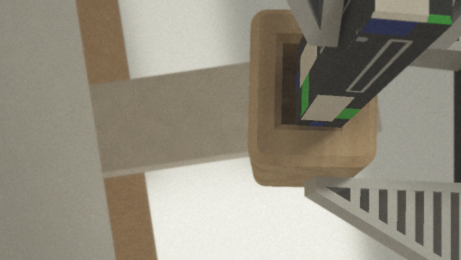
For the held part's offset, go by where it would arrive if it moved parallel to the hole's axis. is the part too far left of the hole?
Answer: no
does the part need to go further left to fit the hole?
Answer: yes
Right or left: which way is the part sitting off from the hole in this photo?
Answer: right
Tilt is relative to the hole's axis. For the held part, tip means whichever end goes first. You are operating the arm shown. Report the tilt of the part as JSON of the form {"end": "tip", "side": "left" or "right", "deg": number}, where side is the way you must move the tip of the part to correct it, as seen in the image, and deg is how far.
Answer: {"end": "tip", "side": "right", "deg": 7}
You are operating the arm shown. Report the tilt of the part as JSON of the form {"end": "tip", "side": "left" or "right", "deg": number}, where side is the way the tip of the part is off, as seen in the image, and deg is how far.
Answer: {"end": "tip", "side": "left", "deg": 7}
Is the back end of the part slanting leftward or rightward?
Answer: It slants rightward.
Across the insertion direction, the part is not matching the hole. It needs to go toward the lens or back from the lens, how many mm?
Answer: Back from the lens, 1.7 mm.
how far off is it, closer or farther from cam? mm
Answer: closer, 1.7 mm
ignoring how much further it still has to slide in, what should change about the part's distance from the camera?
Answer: make it farther
